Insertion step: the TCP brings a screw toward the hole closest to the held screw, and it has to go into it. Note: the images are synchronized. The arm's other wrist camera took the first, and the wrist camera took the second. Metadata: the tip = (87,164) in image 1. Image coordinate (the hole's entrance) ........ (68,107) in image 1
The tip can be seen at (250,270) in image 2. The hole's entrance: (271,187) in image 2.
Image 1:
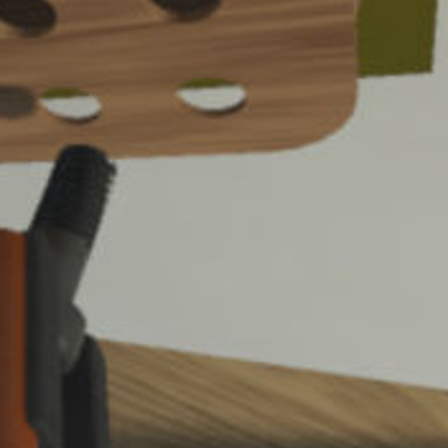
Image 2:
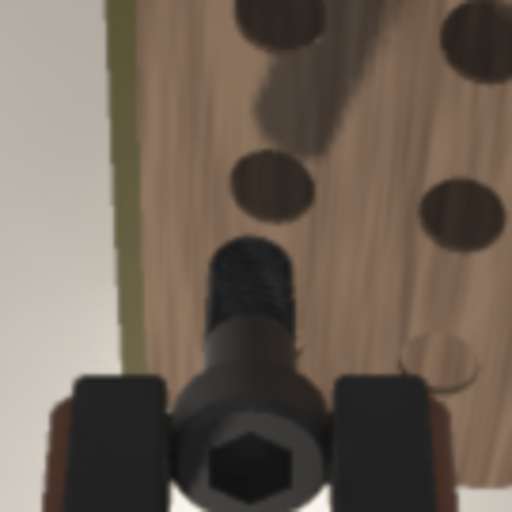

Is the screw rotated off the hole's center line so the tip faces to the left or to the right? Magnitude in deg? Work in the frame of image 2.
Left, 10 deg
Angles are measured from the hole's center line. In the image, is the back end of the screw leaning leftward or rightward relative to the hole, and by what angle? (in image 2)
Rightward, 10°
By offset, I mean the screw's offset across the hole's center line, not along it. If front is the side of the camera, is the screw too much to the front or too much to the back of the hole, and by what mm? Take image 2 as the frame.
Too much to the back, 4.5 mm.
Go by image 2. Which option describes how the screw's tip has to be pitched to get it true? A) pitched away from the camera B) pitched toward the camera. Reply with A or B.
B
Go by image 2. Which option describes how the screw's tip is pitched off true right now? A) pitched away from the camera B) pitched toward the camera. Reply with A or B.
A
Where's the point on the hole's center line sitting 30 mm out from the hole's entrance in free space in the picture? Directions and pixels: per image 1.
(39,277)
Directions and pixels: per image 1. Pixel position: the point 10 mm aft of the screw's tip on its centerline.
(69,213)
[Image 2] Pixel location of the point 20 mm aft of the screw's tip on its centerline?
(250,375)
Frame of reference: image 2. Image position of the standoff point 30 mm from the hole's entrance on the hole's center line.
(213,344)
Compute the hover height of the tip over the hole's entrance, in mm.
10.7 mm
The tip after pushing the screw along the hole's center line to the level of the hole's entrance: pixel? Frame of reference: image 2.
(268,220)
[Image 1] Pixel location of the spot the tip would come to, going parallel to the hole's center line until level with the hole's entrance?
(97,106)
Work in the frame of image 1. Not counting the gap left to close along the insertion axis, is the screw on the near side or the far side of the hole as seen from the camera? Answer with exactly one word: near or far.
near
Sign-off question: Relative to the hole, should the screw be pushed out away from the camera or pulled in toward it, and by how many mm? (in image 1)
Out away from the camera, 1.6 mm
